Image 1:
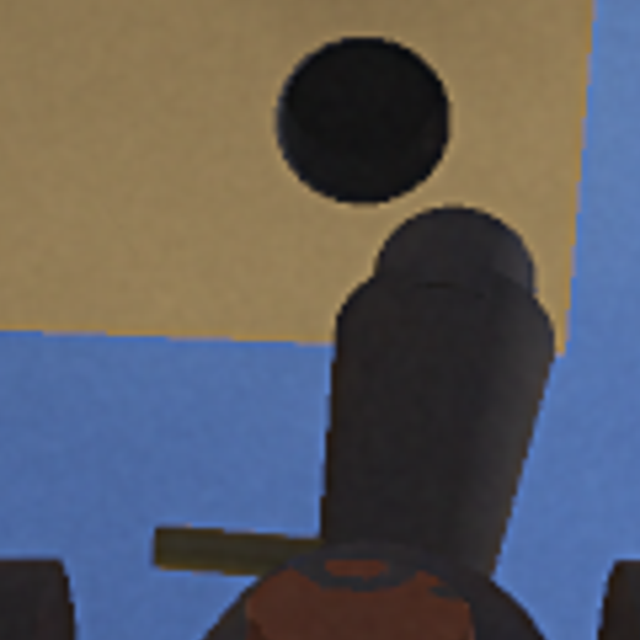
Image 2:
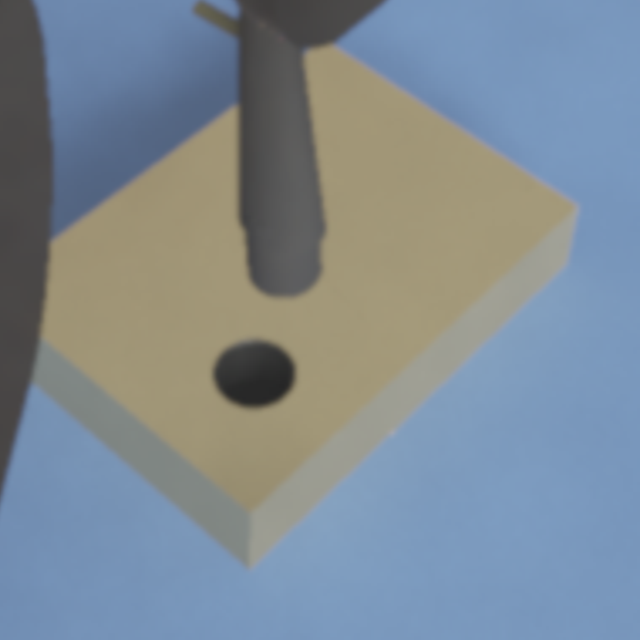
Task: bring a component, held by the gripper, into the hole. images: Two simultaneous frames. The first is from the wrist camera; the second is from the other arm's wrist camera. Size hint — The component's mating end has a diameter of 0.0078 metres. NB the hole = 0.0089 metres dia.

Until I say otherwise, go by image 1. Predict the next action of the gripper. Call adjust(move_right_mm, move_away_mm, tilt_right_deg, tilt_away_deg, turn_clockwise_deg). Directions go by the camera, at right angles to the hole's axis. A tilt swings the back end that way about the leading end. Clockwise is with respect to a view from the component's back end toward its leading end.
adjust(-4.2, -0.8, 6, 1, 0)
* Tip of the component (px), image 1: (455, 281)
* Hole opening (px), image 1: (363, 121)
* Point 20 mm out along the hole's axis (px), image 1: (365, 255)
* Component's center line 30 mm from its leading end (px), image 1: (405, 565)
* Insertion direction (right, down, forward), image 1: [0.00, -0.43, 0.90]
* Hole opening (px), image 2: (254, 373)
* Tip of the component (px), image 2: (285, 271)
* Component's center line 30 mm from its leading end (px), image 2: (270, 49)
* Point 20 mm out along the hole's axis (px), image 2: (257, 258)
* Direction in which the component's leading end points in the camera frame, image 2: [0.02, 0.80, 0.60]
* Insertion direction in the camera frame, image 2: [-0.06, 0.76, 0.65]
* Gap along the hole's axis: 21.8 mm
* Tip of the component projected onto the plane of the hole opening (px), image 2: (279, 397)
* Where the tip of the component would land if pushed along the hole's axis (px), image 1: (441, 132)
